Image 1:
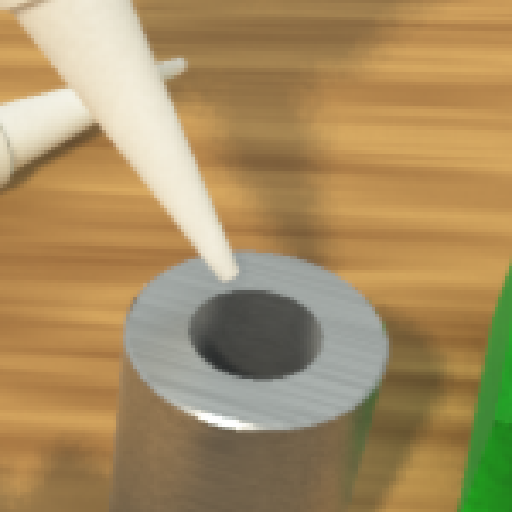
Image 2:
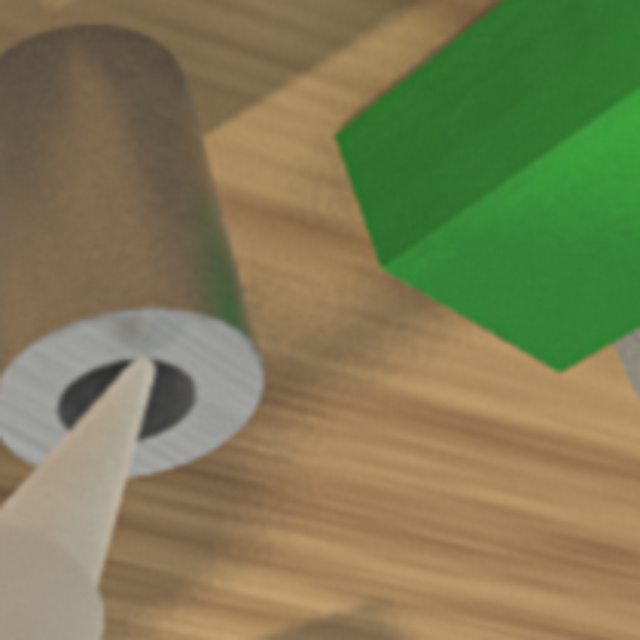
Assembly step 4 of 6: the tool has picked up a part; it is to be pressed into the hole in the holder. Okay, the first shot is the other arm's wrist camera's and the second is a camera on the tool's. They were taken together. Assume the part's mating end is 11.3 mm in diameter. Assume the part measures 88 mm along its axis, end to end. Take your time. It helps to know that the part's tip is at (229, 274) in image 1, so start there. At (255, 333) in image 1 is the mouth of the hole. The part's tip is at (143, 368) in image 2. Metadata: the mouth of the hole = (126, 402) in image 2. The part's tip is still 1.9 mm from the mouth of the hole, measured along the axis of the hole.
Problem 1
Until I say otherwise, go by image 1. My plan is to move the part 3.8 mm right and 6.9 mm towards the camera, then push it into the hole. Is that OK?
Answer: Not yet. Tilt the part's rear end 32 degrees right and 4 degrees towards the camera, pivoting on its tip. Then make that move, and guide it straight in.
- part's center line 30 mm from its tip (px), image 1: (99, 48)
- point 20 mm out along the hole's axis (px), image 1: (281, 183)
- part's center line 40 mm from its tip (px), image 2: (15, 601)
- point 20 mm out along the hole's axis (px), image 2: (157, 566)
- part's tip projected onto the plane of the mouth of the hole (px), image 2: (140, 353)
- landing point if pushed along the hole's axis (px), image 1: (227, 287)

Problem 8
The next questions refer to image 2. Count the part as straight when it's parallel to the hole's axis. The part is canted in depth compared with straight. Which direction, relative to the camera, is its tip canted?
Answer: Away from the camera

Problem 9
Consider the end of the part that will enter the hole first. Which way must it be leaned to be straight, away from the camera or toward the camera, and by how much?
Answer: Toward the camera, 27°
